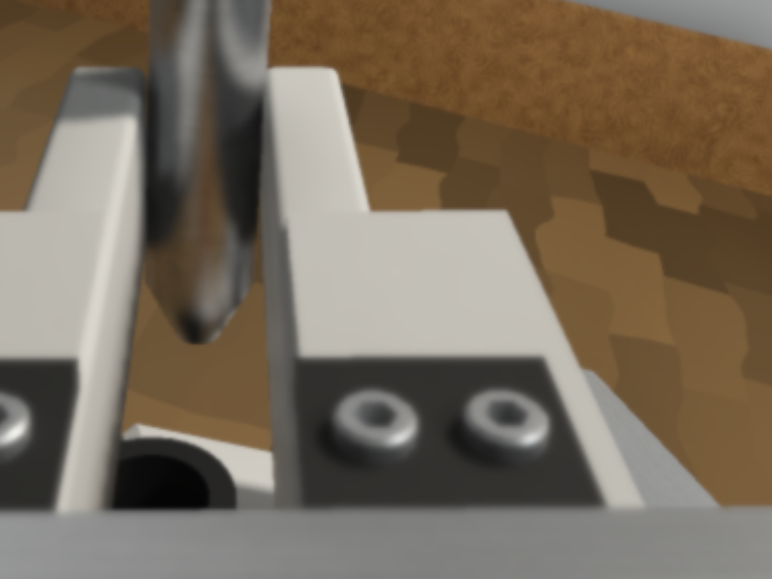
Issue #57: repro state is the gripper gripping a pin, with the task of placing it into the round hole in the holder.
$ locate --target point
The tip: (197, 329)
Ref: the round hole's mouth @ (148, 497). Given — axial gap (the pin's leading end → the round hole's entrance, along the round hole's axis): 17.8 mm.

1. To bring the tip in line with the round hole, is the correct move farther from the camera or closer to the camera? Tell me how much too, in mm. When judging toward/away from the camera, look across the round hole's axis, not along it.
Closer, 8.3 mm
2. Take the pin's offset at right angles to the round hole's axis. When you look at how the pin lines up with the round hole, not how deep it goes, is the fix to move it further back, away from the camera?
No
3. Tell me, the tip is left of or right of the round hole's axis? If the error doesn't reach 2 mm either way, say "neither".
Right
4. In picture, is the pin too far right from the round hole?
Yes
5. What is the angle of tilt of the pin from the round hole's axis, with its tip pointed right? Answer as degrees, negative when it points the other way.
-1
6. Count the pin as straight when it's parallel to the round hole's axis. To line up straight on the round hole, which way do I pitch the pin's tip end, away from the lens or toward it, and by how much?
Toward the lens, 2°
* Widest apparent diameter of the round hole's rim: 124 px
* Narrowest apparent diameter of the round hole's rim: 89 px
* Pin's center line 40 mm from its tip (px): (209, 29)
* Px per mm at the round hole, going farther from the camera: 6.1
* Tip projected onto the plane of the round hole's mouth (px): (196, 448)
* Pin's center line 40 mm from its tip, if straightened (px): (199, 24)
